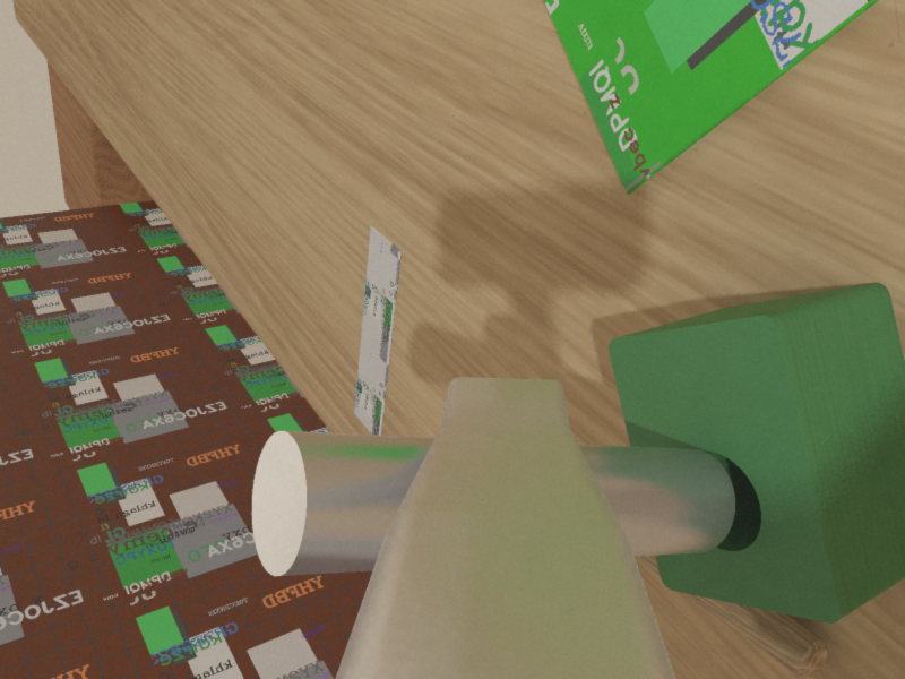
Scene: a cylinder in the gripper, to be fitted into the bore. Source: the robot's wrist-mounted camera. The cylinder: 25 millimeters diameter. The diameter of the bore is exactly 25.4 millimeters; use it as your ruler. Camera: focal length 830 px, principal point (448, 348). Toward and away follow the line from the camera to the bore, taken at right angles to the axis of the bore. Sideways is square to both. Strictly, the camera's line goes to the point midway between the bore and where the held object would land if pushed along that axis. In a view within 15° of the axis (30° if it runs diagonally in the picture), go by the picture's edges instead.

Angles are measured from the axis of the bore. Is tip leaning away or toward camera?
away

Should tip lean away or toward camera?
toward

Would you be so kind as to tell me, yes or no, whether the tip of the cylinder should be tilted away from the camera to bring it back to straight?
No

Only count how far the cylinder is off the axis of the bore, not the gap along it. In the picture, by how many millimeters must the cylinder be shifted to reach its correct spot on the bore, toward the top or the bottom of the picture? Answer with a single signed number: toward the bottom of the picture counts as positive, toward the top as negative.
+3 mm

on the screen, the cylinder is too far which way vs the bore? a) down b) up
b

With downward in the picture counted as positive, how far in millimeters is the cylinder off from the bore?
-3 mm

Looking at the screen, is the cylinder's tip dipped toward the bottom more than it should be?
Yes

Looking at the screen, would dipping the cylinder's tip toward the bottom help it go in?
No

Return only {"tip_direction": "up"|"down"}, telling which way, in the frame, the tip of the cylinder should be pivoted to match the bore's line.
{"tip_direction": "up"}

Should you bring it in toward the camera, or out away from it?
In toward the camera

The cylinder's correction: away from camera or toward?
Toward the camera.

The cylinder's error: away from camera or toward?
Away from the camera.
